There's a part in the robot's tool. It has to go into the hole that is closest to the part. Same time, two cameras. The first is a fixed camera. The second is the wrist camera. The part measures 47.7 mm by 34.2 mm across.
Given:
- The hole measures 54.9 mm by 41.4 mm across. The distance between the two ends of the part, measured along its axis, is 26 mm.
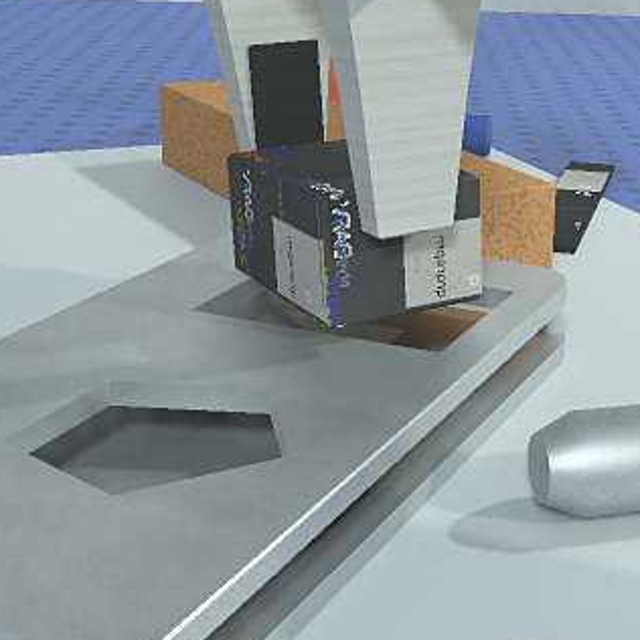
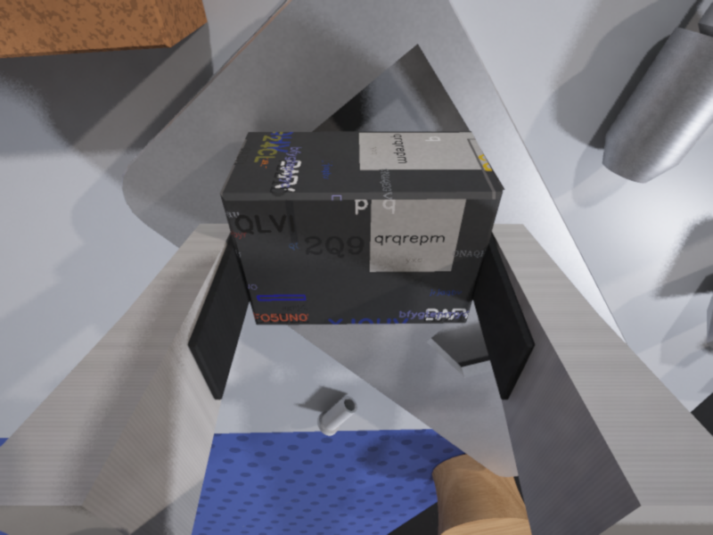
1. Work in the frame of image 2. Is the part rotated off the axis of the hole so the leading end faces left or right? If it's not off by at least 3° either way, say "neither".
neither
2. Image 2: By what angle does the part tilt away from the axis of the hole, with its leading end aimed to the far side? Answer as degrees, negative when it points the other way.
-2
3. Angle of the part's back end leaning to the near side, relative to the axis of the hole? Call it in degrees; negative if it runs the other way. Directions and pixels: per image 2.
-2
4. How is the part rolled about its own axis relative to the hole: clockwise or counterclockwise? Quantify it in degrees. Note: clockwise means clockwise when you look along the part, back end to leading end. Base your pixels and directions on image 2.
clockwise, 38°
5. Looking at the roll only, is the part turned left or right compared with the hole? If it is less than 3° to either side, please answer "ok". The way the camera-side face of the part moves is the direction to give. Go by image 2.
right
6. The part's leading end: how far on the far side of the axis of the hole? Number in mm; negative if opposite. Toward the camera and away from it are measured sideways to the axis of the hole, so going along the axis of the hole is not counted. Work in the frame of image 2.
-1
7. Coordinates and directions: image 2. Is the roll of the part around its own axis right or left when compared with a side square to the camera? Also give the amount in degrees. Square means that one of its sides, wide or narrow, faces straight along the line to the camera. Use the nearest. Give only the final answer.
right, 1°
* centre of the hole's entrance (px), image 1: (358, 300)
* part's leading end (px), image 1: (354, 285)
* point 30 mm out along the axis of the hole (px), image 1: (358, 160)
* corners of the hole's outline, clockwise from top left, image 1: (189, 310), (289, 257), (515, 291), (439, 352)
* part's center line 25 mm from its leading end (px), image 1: (348, 169)
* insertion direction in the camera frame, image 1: [-0.04, 0.94, 0.34]
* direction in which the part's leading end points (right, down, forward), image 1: [0.01, 0.94, 0.33]
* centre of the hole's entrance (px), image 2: (369, 194)
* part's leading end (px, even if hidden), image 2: (360, 198)
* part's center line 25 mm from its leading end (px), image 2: (361, 266)
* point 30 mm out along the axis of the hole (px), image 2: (379, 272)
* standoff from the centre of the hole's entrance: 3 mm
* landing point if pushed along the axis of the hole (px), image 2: (359, 192)
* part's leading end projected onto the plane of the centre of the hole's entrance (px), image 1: (354, 297)
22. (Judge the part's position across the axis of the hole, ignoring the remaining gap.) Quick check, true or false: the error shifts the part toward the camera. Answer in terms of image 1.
False
